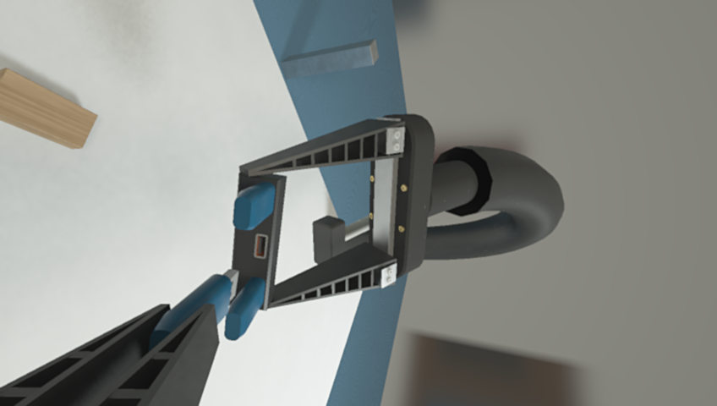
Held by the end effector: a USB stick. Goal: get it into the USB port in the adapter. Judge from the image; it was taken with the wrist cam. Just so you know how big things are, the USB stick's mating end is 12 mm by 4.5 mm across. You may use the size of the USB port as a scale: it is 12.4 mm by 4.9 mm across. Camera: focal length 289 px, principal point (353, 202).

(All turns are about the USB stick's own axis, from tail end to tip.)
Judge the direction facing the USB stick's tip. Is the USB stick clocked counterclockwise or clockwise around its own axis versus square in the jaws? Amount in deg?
Counterclockwise, 12.7°
